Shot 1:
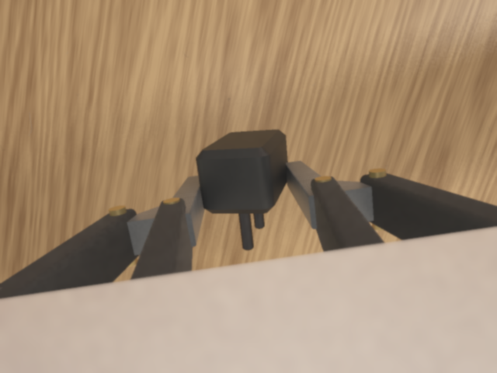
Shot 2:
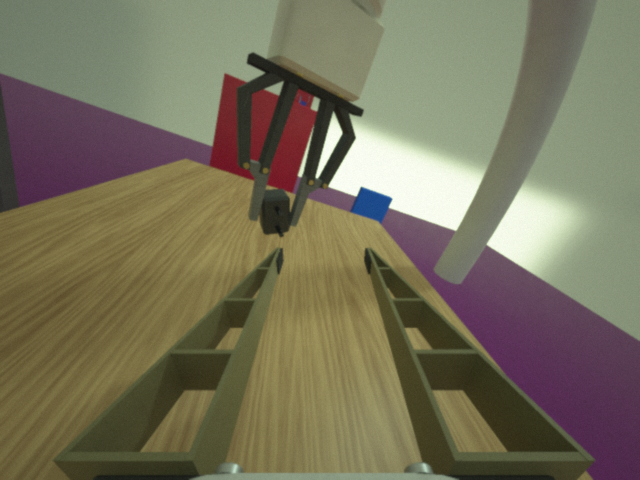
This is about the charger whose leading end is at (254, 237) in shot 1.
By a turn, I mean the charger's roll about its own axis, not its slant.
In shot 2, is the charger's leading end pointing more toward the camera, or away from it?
Toward
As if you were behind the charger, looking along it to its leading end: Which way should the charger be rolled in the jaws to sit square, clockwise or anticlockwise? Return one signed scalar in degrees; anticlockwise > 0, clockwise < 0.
17
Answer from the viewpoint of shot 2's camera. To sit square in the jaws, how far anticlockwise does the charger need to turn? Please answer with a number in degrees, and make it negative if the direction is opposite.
-17
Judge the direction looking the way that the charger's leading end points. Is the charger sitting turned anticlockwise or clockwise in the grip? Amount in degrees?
17° clockwise
